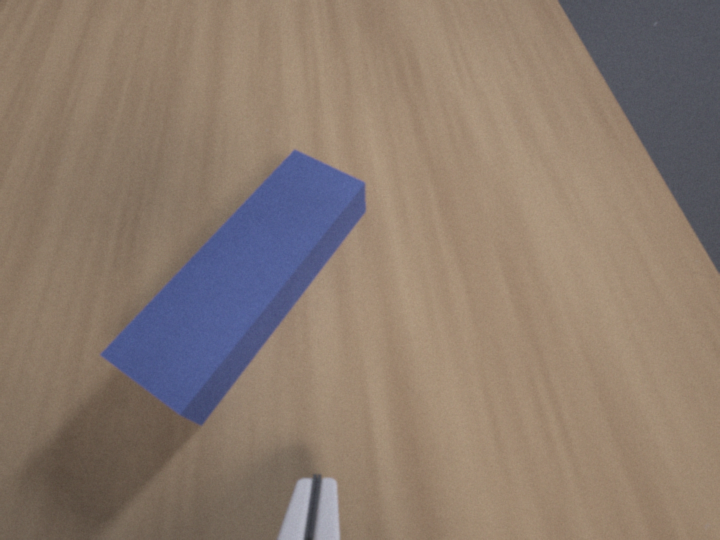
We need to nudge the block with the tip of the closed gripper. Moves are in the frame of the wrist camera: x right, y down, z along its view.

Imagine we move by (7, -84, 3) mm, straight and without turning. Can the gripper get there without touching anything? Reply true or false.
true
